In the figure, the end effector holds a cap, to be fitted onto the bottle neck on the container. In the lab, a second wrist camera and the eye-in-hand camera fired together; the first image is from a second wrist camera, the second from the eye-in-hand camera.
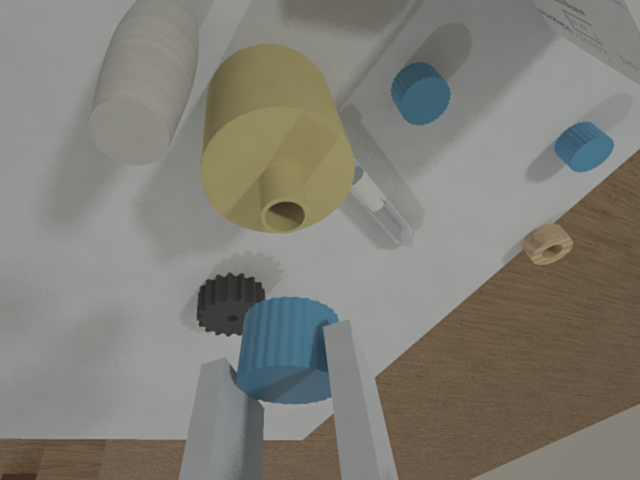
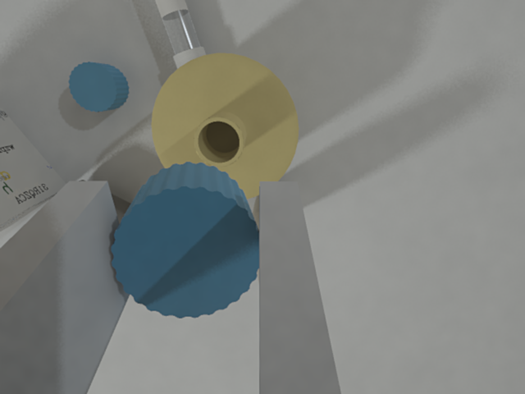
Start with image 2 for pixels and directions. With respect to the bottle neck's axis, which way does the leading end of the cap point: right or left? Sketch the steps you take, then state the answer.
Leading end at (192, 217)
10 mm back along its center line: (191, 241)
If it were straight, that would be at (181, 241)
The difference has a component of 10.0 px right
At about 6.07 px/mm, that's 10.0 / 6.07 = 1.6 mm
Its tail end leans asin(1.6 / 10) = 9° that way, so its leading end points left
Answer: left
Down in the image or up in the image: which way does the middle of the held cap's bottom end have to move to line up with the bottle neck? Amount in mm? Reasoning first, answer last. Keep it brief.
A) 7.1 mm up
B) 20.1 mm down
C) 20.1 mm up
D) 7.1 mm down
Leading end at (192, 217), bottle neck at (218, 142)
Gap along the axis ≈ 43.9 mm
Pushed straight on, it lands at (219, 164)
Its miss has a component of 22.2 px down in the image
Scale that way ≈ 3.12 px/mm
Offset = 22.2 / 3.12 = 7.1 mm
Answer: A
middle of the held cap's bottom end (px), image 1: (292, 321)
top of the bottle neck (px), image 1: (285, 216)
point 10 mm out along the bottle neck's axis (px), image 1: (288, 238)
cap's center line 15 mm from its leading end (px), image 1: (288, 385)
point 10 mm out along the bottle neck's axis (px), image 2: (214, 148)
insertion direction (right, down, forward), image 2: [0.00, -0.33, 0.94]
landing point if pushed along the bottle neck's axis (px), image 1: (277, 201)
